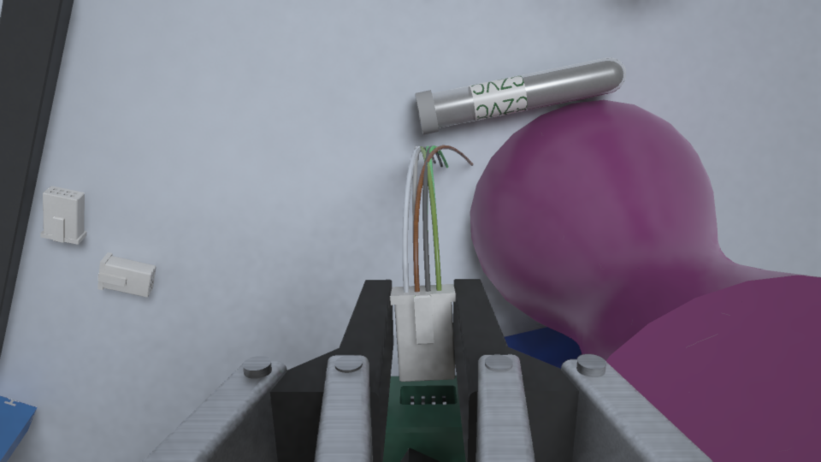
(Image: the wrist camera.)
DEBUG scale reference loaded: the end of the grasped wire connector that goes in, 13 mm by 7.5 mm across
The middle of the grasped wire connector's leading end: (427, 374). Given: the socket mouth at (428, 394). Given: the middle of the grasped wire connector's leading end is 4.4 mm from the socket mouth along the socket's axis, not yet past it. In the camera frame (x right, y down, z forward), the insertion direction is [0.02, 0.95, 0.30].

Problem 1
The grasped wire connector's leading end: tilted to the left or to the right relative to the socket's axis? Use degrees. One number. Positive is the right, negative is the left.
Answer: 2
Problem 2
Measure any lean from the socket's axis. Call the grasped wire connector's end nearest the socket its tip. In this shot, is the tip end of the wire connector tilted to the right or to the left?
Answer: It's tilted to the right.
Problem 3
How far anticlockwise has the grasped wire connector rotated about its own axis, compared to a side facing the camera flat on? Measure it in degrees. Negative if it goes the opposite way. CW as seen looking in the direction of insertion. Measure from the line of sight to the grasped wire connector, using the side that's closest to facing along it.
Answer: -1
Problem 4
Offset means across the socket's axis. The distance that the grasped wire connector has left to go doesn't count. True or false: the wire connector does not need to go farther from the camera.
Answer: True
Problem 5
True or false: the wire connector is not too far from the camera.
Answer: False
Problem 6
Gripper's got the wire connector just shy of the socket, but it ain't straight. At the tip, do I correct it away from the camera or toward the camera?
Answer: Away
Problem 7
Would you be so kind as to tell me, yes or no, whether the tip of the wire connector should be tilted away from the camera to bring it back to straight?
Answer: Yes
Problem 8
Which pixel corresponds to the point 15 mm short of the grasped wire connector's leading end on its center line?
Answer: (423, 313)
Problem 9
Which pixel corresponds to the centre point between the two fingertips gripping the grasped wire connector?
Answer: (423, 312)
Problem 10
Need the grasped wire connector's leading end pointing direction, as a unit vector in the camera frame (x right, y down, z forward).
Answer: [0.06, 0.98, 0.17]
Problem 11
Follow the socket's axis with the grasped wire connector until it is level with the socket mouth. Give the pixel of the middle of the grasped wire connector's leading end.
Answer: (427, 390)
